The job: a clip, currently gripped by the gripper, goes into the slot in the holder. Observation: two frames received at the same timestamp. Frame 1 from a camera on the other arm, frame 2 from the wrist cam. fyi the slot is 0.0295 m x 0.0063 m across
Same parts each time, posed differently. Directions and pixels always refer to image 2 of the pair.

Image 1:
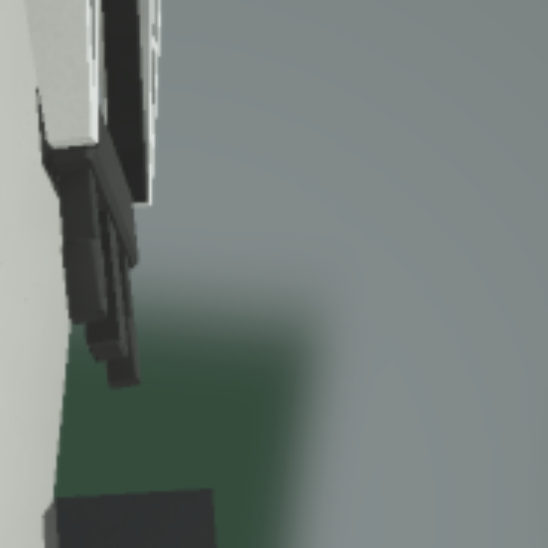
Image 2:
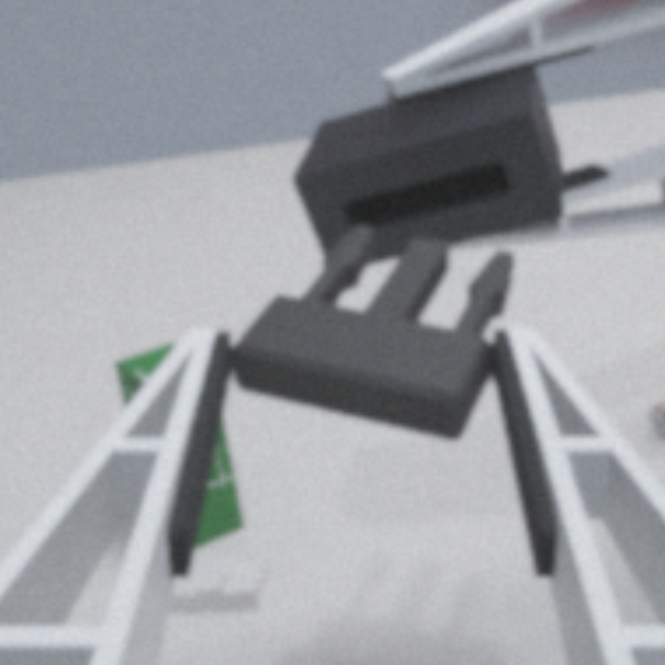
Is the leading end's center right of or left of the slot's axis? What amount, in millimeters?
3.1 mm right

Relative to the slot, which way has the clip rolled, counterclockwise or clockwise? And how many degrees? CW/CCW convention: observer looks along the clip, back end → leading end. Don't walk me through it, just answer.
19° clockwise

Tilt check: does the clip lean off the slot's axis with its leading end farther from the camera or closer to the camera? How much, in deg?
7° closer

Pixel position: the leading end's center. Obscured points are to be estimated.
(433, 252)

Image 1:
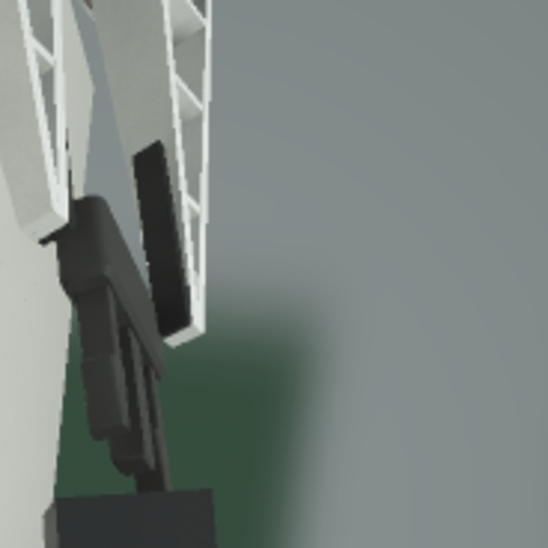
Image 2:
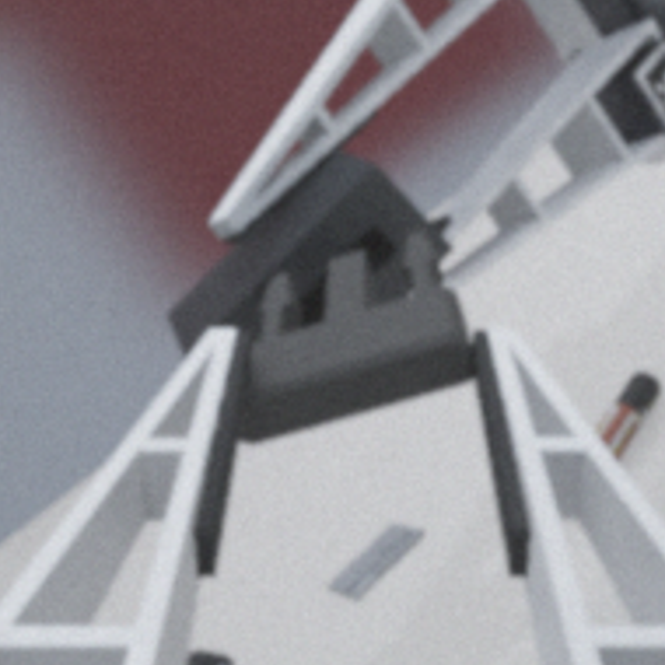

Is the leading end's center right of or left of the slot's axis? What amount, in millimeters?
3.5 mm right

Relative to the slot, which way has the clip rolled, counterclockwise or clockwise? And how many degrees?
22° clockwise

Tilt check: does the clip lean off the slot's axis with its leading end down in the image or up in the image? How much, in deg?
14° up

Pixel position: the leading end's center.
(351, 267)

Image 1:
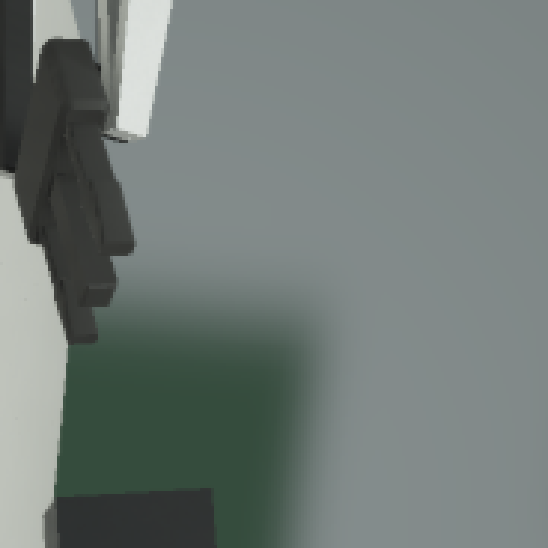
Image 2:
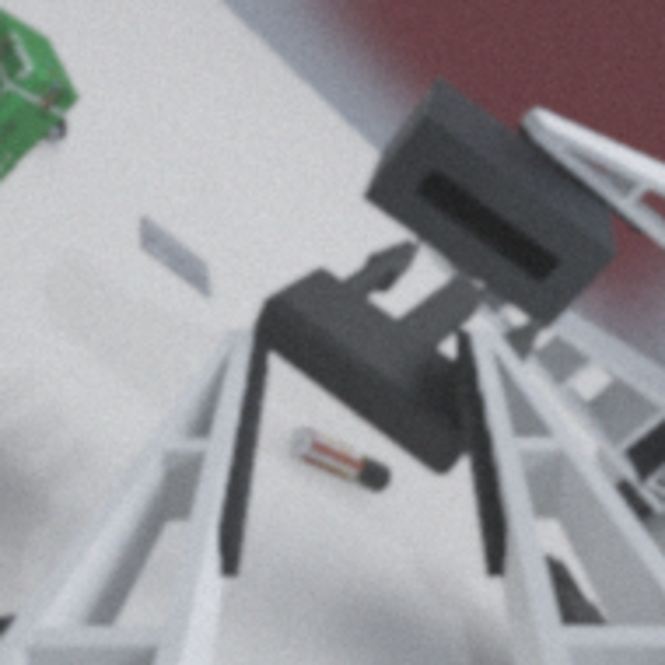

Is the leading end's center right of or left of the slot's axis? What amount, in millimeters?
1.9 mm left

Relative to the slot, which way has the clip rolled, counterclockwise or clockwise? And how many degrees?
11° counterclockwise

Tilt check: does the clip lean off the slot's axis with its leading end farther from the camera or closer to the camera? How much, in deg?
2° farther

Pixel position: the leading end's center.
(466, 294)
